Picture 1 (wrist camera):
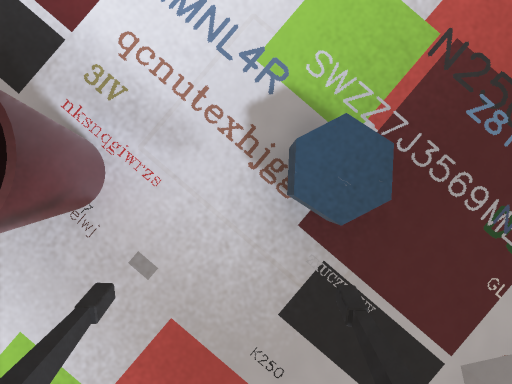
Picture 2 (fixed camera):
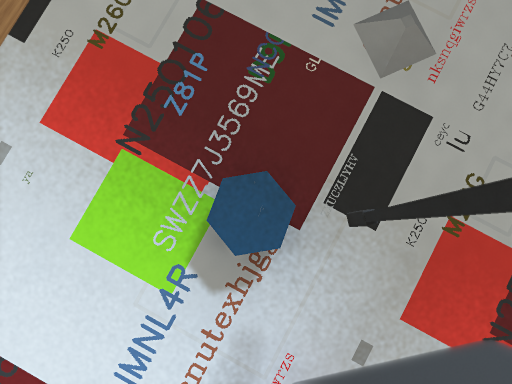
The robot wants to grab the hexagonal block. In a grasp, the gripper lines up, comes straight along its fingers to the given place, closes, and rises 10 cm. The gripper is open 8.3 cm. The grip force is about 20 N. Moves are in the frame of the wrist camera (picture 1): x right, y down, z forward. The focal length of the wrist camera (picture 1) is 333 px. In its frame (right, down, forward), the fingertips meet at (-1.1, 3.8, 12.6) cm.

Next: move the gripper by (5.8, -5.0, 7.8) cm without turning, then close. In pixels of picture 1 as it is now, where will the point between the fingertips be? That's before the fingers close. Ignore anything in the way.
(332, 171)

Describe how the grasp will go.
It's held firmly, and lifts cleanly.
